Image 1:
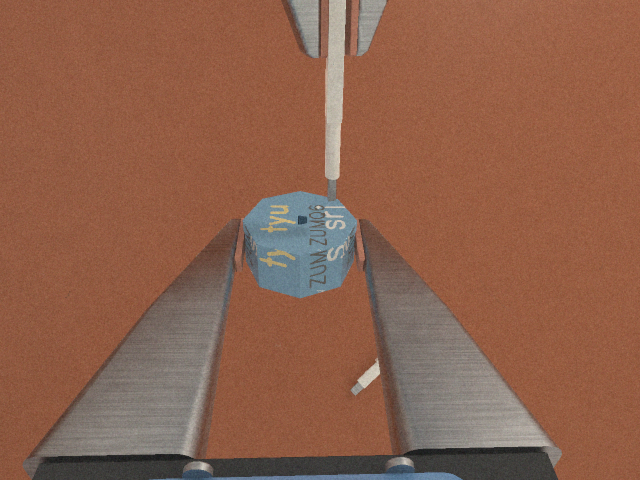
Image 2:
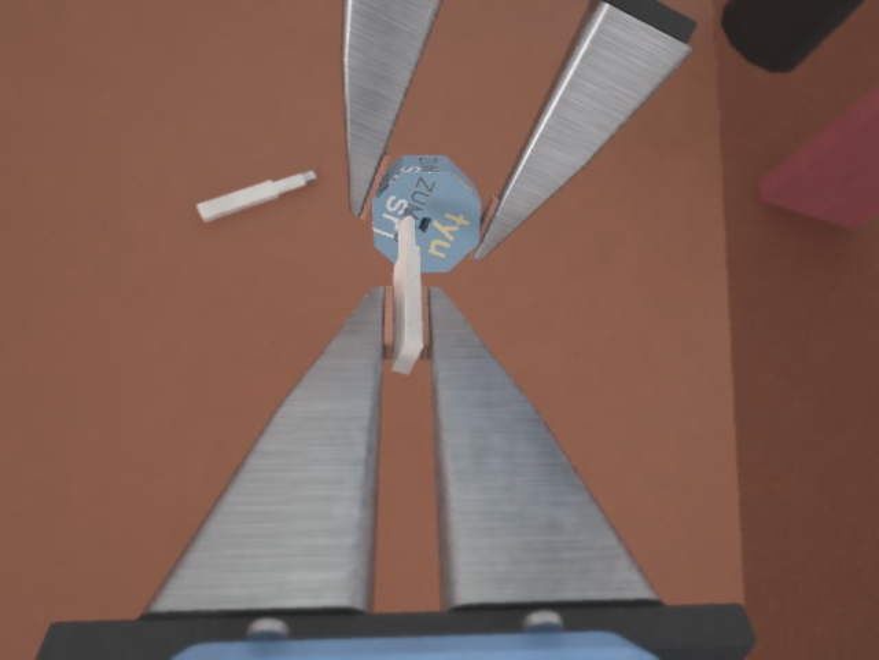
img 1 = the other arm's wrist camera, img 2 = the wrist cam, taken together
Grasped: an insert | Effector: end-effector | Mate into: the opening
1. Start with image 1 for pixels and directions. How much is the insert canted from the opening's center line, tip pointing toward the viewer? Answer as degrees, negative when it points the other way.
8

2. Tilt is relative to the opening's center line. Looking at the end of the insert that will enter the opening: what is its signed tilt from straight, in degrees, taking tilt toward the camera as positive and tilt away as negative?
8°

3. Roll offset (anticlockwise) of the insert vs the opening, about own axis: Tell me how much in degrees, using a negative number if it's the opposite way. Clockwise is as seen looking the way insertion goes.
1

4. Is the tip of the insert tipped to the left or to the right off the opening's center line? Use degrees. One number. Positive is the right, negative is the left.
1

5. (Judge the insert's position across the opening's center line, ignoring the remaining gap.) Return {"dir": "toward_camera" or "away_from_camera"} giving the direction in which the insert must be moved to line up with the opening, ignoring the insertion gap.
{"dir": "away_from_camera"}

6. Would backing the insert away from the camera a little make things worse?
No
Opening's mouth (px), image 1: (302, 219)
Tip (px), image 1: (331, 198)
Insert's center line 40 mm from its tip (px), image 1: (335, 45)
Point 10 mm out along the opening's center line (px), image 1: (302, 190)
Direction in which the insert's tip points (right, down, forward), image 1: [-0.01, 0.88, 0.48]
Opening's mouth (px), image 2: (424, 224)
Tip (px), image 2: (406, 213)
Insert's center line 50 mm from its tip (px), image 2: (406, 326)
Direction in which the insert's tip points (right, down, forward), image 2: [-0.05, -0.63, 0.77]
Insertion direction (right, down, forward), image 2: [-0.09, -0.53, 0.85]
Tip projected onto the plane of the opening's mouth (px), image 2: (405, 200)
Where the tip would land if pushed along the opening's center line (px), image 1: (330, 228)

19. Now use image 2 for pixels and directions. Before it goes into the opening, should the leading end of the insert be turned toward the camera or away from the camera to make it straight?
away

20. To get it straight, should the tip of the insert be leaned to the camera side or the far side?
Lean it 7° to the far side.

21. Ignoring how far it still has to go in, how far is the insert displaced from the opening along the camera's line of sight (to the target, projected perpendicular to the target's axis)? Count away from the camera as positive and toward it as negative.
-8.2 mm

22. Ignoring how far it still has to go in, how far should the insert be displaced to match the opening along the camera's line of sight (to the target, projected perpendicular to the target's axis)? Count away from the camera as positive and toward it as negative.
+8.2 mm
